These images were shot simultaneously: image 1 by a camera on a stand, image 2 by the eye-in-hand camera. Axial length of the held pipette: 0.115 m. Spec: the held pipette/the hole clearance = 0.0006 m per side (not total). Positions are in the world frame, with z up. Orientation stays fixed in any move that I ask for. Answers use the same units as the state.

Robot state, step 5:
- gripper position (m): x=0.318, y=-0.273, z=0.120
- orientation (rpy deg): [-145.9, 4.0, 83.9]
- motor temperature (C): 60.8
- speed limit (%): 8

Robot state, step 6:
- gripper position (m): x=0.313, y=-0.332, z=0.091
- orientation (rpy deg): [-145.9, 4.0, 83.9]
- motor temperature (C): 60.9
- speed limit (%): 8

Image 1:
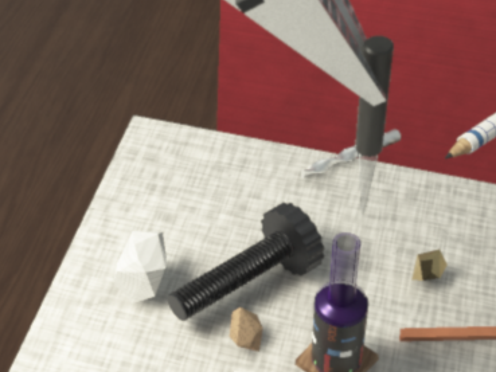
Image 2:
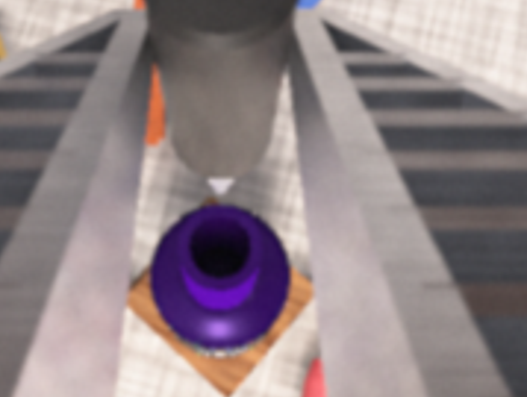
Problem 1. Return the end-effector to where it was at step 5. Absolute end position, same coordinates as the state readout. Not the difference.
x=0.318, y=-0.273, z=0.120
